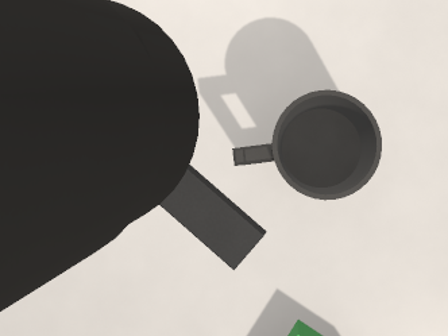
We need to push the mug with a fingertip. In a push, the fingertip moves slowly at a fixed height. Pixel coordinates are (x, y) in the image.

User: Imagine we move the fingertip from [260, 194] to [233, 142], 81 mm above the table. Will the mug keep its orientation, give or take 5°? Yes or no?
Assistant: No
